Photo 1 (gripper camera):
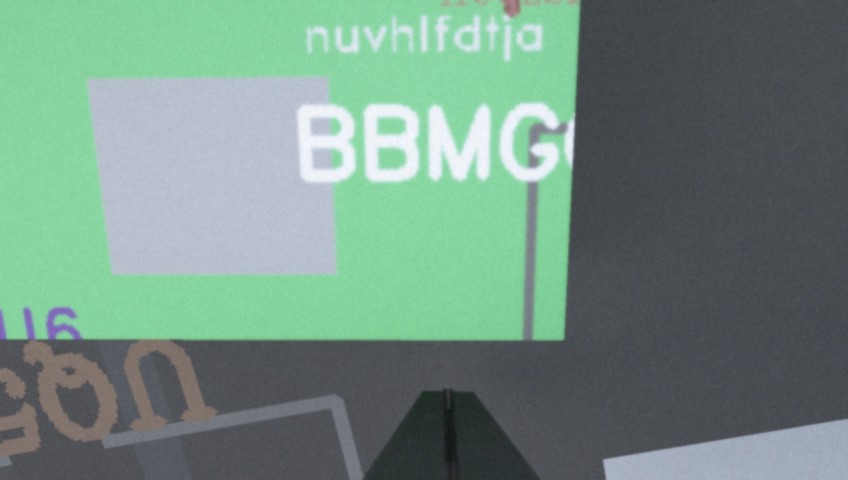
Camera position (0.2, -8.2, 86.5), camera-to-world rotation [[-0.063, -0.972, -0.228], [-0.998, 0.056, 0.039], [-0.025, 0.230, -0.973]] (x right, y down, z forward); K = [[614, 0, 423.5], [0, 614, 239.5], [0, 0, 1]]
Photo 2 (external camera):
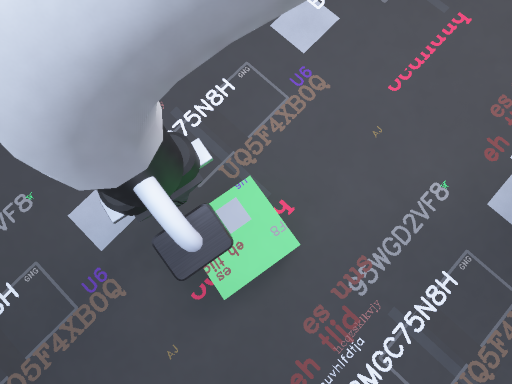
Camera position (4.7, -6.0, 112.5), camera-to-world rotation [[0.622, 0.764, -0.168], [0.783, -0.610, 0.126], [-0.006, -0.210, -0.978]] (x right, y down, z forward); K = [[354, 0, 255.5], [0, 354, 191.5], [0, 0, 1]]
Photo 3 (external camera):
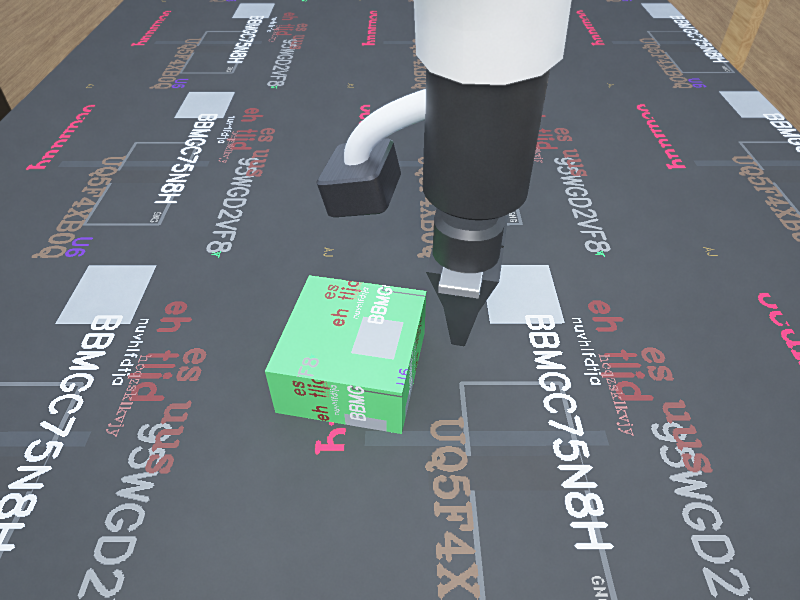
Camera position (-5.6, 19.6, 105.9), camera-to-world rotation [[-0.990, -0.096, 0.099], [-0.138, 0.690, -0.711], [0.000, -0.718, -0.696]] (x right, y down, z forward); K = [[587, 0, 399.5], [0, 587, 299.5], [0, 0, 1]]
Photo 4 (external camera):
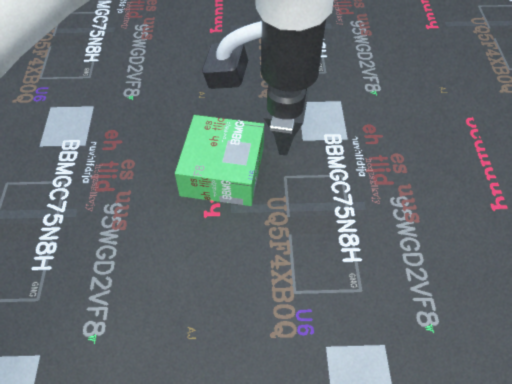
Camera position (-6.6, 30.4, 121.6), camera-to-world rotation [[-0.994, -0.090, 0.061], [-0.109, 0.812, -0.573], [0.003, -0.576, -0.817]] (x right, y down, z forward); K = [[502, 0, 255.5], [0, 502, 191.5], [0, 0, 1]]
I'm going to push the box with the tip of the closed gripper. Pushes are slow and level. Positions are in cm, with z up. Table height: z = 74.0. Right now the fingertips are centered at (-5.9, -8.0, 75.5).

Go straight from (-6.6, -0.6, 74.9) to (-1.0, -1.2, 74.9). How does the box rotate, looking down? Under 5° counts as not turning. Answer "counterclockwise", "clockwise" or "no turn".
clockwise
